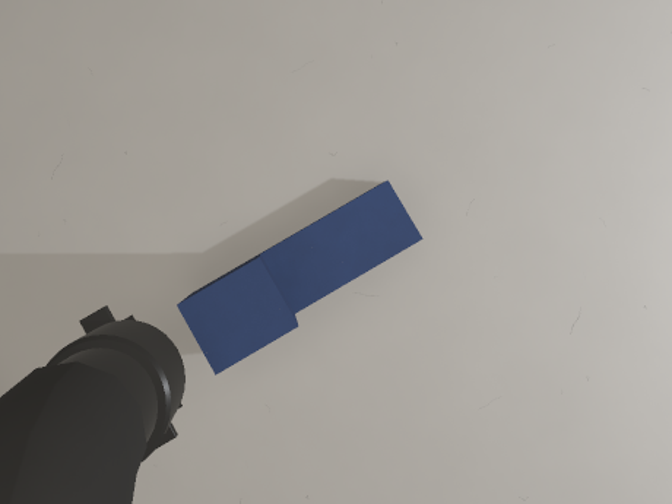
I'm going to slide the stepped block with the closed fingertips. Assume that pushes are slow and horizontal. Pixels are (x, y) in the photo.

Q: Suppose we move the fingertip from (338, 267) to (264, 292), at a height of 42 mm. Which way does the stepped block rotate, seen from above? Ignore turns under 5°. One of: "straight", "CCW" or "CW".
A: straight

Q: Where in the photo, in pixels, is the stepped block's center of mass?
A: (273, 287)

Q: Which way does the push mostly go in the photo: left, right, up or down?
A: left
